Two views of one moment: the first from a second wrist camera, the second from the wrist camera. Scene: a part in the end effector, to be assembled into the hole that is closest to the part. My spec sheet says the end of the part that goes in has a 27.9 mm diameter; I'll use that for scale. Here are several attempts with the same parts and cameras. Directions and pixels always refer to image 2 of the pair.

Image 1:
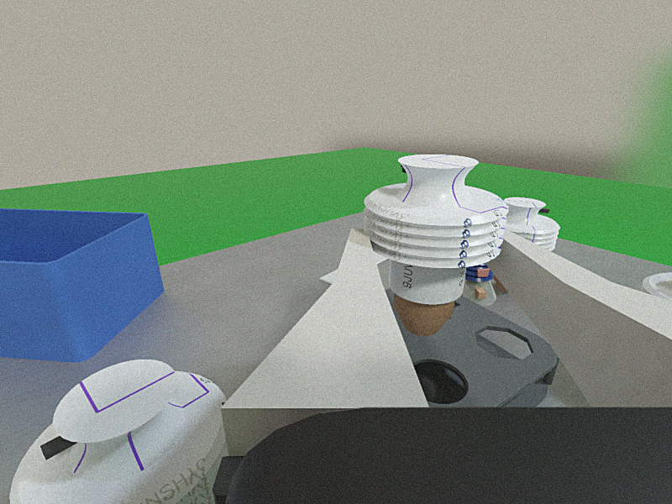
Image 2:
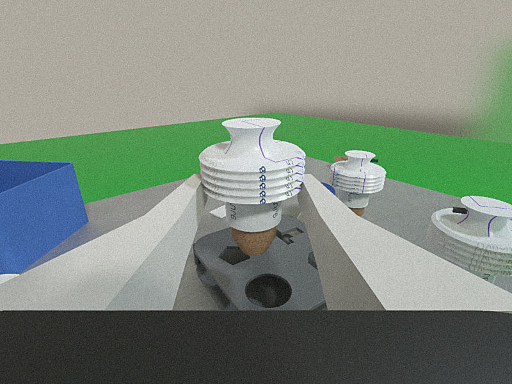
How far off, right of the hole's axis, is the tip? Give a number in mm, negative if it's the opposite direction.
-9
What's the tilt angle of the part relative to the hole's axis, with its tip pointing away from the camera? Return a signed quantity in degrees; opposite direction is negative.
1
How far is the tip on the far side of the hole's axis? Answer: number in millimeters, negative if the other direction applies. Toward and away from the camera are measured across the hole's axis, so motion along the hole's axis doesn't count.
5
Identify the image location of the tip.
x=254, y=248
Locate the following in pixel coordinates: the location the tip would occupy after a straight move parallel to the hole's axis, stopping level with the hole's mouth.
x=254, y=284
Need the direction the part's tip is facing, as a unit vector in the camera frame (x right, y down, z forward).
[0.02, 0.91, 0.41]

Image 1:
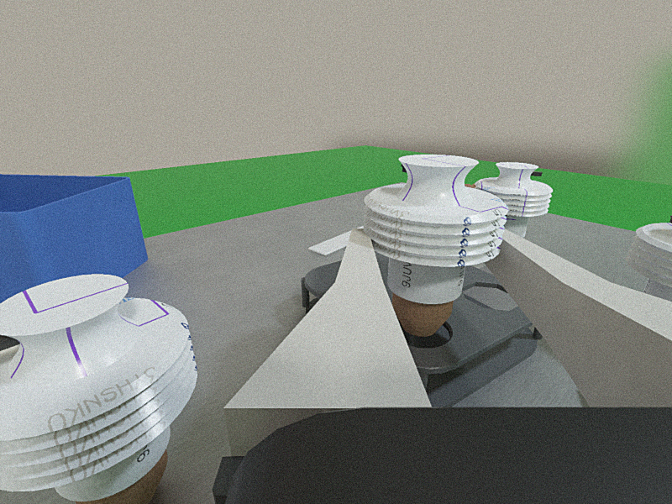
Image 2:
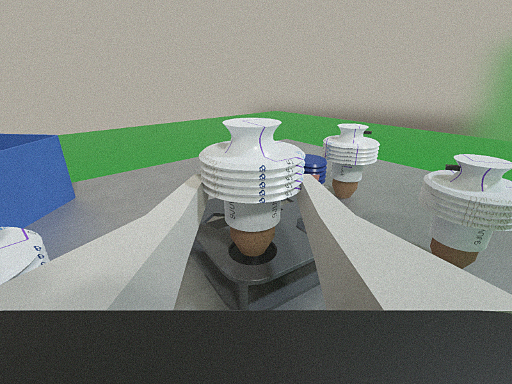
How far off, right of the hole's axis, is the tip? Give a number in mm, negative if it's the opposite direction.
0
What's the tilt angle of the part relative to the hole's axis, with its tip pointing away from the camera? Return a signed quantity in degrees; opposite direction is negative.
0
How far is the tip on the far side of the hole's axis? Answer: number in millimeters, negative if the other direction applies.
0
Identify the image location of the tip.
x=252, y=248
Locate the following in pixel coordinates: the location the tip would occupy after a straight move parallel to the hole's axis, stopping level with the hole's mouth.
x=252, y=249
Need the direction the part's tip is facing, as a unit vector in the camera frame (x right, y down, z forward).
[0.00, 0.92, 0.40]

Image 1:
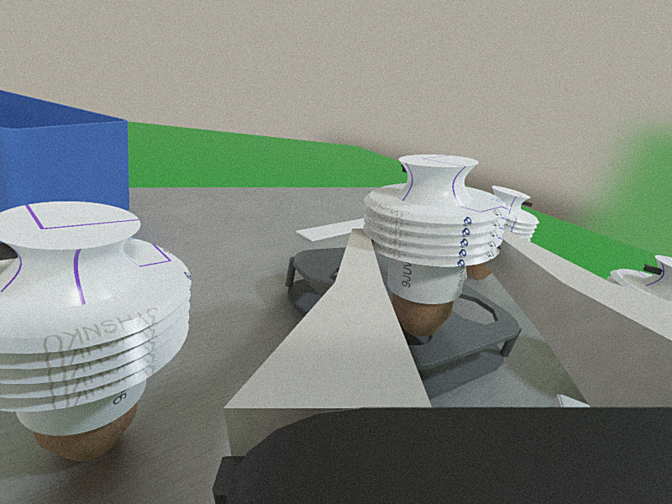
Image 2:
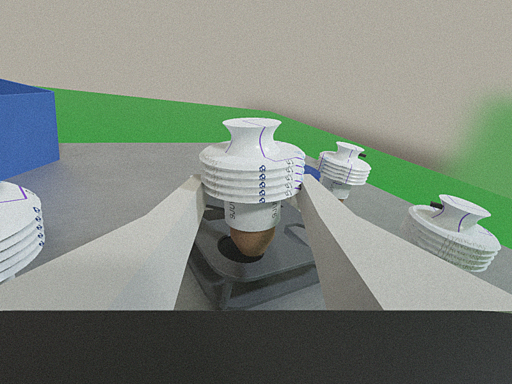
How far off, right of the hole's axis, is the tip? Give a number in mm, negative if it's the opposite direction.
8
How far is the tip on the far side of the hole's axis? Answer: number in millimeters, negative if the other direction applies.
-3
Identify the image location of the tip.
x=252, y=248
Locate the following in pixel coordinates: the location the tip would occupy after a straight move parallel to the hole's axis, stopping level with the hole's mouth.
x=251, y=252
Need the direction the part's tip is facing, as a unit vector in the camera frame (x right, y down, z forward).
[0.00, 0.92, 0.40]
